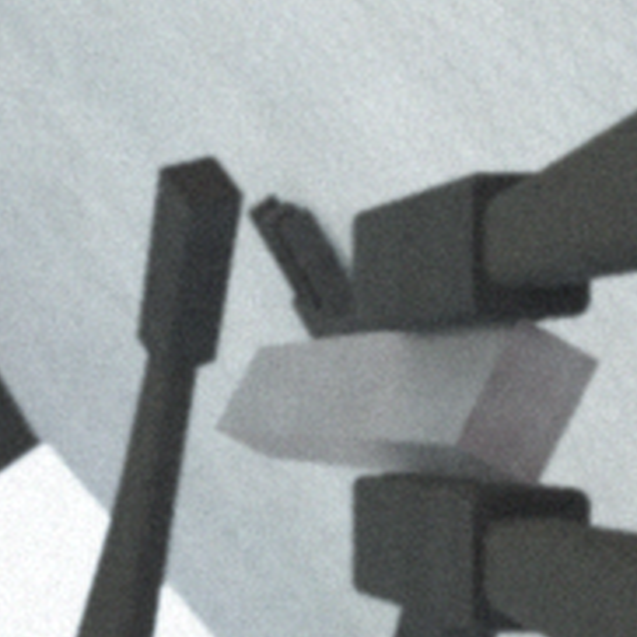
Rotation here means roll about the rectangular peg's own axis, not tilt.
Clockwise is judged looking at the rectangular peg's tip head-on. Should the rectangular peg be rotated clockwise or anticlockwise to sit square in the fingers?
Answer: clockwise

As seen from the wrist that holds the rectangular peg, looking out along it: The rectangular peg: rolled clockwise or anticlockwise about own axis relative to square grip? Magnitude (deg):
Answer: 28.5 degrees clockwise

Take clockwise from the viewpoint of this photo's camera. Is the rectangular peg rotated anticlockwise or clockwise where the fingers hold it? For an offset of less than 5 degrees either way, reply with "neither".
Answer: clockwise
